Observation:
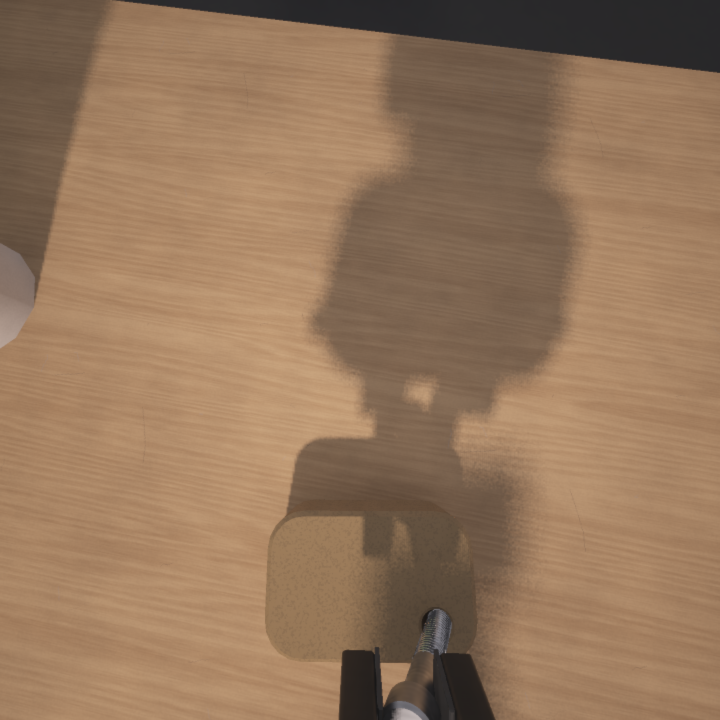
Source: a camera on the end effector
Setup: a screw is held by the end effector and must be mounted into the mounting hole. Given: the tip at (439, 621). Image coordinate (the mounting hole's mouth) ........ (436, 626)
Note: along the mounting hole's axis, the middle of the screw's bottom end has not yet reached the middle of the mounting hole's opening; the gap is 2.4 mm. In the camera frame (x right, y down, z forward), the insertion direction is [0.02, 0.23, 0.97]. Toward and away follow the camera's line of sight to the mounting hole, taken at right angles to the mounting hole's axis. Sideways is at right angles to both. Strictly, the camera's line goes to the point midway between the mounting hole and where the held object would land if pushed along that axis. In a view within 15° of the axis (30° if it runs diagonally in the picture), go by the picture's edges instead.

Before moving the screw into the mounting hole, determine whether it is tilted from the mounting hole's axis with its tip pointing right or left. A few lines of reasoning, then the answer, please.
Tip at (439, 621)
30 mm back along its center line: (423, 679)
If it were straight, that would be at (464, 675)
The difference has a component of 39.7 px left
At about 4.03 px/mm, that's 39.7 / 4.03 = 9.9 mm
Its tail end leans asin(9.9 / 30) = 19° that way, so its tip points right
=> Right
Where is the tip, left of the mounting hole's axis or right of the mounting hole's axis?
Right
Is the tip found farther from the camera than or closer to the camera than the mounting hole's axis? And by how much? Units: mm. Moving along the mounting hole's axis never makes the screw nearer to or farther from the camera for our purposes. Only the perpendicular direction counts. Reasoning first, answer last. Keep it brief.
Tip at (439, 621), mounting hole at (436, 626)
Gap along the axis ≈ 2.4 mm
Pushed straight in, it lands at (437, 618)
Its miss has a component of 6.7 px closer to the camera
Scale that way ≈ 3.45 px/mm
Offset = 6.7 / 3.45 = 1.9 mm
=> Closer, 1.9 mm
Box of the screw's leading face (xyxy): [427, 608, 451, 635]
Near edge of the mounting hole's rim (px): (429, 612)
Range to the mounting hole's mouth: 15.8 cm
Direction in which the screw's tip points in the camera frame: [0.36, 0.15, 0.92]
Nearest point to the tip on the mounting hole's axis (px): (437, 630)
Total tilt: 20°
